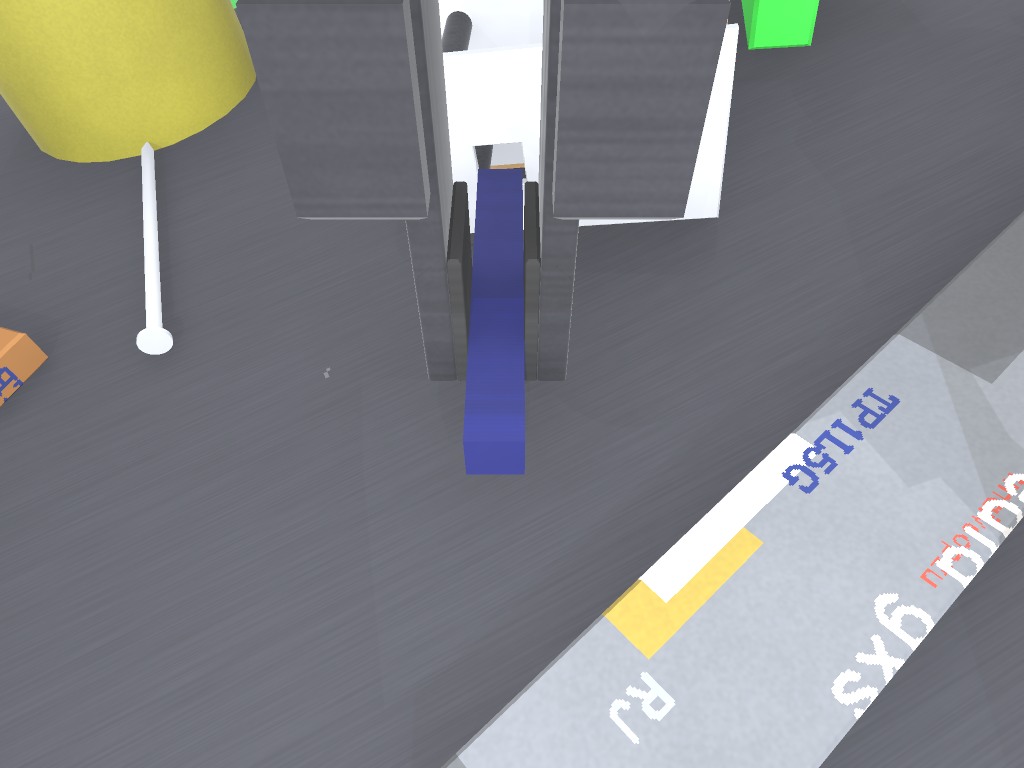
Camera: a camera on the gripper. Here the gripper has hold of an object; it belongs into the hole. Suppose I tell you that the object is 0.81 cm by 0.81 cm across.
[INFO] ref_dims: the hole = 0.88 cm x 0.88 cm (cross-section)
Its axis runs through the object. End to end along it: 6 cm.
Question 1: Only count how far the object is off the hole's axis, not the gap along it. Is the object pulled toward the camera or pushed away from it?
pushed

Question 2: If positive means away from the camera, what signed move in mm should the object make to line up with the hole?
-3 mm

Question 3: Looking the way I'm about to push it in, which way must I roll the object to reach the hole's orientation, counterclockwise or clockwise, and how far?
Counterclockwise, 7°.

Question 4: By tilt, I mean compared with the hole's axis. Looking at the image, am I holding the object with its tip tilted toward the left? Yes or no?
Yes

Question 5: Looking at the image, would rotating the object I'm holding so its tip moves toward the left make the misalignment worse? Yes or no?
Yes

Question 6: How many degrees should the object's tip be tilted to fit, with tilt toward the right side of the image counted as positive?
3°
